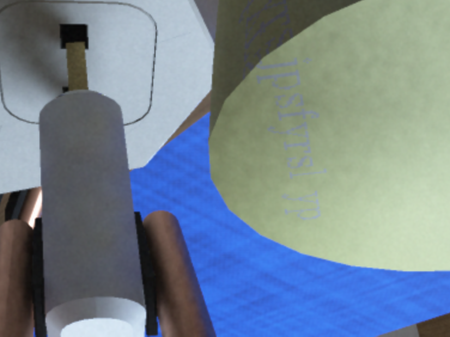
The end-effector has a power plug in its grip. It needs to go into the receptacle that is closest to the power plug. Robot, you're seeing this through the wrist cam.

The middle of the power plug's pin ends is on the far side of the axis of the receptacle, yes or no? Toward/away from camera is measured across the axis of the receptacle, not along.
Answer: Yes

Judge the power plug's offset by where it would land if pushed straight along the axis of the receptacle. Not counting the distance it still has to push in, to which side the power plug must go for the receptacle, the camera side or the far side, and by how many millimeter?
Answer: To the camera side, 1.7 mm.

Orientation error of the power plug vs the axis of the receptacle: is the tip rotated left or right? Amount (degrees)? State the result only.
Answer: Left, 6.0 degrees

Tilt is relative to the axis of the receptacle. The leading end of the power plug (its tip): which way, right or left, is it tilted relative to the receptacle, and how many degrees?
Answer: Left, 6.0°

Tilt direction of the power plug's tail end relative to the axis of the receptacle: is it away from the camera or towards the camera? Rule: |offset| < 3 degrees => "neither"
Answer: neither

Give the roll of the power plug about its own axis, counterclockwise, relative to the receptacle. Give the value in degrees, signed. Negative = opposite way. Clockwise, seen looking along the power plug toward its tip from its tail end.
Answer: 0.7
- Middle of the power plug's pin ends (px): (76, 79)
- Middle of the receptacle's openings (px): (75, 68)
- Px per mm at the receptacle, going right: 4.4
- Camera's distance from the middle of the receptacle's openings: 18.3 cm
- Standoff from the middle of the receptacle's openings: 1.9 mm
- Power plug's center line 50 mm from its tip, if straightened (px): (65, 295)
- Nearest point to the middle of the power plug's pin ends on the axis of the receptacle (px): (74, 75)
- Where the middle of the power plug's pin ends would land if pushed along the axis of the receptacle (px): (77, 73)
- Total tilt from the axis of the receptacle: 6.2 degrees
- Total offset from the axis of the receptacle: 1.8 mm
